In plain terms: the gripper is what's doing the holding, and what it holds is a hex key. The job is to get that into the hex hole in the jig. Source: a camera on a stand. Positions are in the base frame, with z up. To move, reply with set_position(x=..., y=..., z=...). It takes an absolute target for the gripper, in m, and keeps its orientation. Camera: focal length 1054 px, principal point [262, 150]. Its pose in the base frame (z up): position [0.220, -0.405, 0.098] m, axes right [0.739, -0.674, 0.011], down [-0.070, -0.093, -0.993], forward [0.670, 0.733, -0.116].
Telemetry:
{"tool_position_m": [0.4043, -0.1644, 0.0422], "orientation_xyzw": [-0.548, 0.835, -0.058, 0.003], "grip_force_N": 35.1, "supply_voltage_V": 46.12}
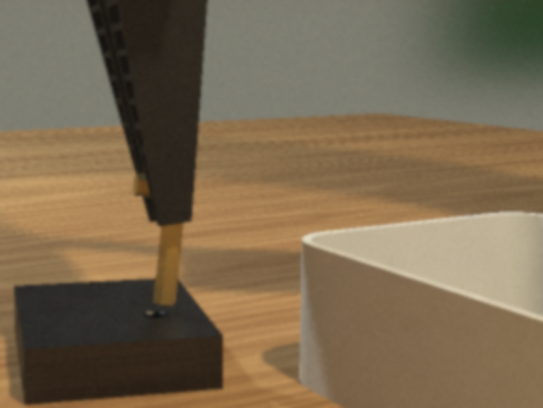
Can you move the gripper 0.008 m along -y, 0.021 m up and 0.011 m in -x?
set_position(x=0.3933, y=-0.1724, z=0.0632)
